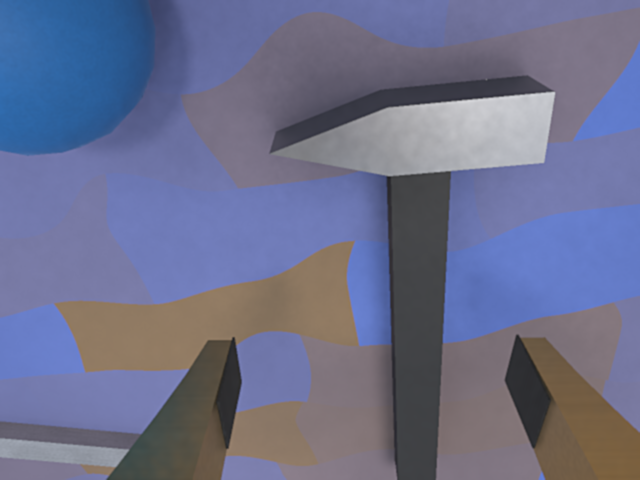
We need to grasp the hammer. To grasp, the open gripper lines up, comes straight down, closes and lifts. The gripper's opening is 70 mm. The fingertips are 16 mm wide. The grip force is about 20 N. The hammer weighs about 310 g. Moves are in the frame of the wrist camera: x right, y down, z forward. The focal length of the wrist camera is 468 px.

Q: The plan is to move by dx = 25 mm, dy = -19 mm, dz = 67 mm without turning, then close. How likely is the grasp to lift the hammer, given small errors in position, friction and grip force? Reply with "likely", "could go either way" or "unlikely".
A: likely

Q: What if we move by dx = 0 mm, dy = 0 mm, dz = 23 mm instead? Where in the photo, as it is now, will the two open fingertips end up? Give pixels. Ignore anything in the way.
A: (251, 340) and (478, 338)

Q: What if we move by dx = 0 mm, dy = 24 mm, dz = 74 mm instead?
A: (269, 371) and (437, 370)

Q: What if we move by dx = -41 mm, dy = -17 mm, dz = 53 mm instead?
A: (154, 278) and (342, 275)

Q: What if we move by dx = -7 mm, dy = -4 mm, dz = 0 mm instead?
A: (213, 344) and (484, 341)

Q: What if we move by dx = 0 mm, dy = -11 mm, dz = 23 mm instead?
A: (251, 305) and (479, 303)

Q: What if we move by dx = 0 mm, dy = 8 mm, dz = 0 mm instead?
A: (238, 392) and (509, 390)

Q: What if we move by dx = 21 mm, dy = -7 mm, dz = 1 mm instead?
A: (318, 332) and (588, 330)
